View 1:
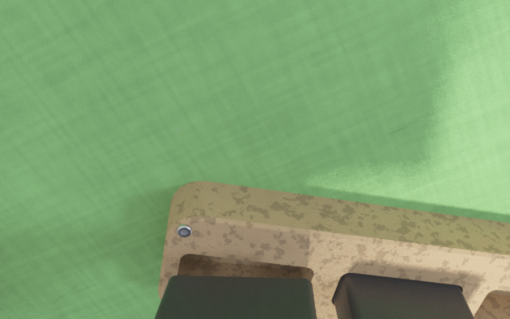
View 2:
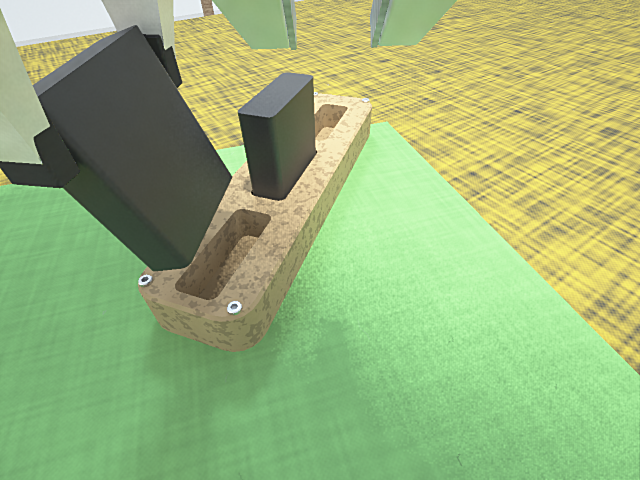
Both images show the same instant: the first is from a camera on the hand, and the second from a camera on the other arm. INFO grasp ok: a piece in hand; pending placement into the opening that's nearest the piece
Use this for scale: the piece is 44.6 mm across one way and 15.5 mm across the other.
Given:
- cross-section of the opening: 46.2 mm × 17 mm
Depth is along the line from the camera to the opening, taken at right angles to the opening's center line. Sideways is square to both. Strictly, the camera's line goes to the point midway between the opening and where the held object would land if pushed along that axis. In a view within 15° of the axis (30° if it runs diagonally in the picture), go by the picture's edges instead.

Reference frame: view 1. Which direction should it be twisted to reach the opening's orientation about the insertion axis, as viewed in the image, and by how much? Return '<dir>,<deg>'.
clockwise,11
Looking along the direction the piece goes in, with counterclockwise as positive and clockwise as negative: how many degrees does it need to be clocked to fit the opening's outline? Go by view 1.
-11°
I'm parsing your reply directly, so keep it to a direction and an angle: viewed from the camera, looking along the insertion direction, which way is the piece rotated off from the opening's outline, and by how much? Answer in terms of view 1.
counterclockwise 11°
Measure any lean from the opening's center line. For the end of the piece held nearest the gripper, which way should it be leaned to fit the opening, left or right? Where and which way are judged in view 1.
right
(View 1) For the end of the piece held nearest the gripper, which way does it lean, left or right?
left
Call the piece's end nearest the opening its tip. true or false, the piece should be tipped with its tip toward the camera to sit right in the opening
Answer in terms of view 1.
true
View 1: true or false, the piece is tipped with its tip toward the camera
false
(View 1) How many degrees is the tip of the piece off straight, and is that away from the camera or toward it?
17°, away from the camera
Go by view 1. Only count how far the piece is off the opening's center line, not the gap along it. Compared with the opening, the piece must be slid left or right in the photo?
Right
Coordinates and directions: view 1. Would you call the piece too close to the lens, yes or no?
Yes
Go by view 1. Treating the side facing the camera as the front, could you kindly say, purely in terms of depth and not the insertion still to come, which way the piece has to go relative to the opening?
Toward the back
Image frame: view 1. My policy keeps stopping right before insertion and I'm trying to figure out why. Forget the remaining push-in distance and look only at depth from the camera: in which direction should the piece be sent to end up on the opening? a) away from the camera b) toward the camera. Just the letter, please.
a
